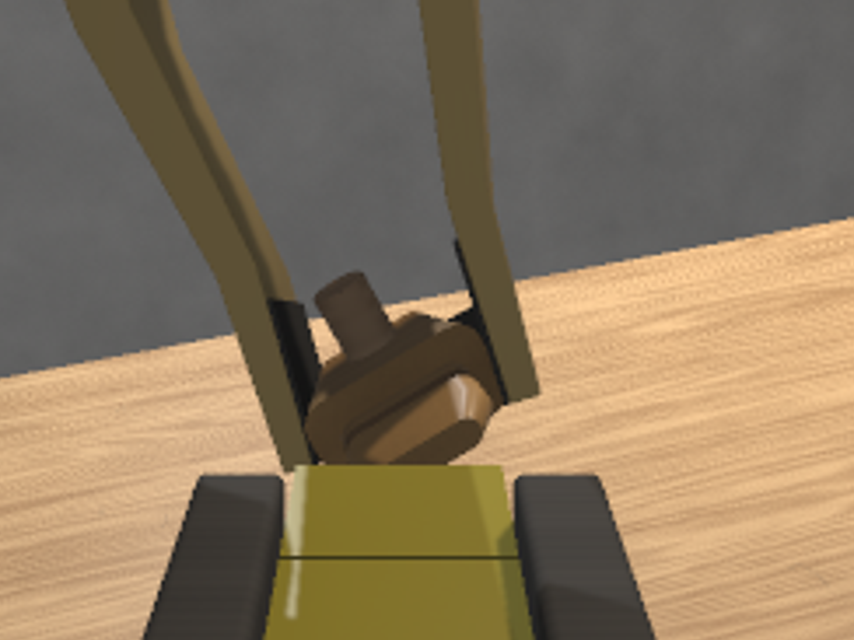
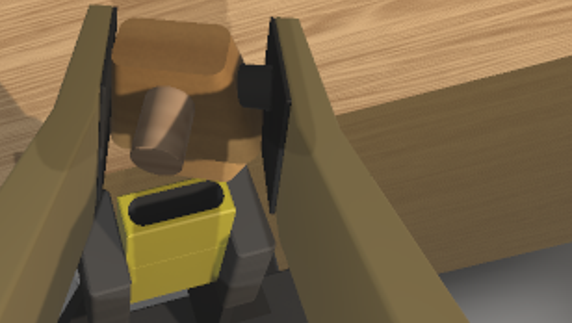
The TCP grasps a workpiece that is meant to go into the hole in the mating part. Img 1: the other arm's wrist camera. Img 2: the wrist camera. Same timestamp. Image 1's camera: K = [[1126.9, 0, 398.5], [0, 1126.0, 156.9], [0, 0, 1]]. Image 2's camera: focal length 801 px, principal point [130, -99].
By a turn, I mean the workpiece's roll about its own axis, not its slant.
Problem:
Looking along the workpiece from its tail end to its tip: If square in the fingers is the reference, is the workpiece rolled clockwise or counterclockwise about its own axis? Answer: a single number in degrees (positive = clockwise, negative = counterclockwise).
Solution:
10.0
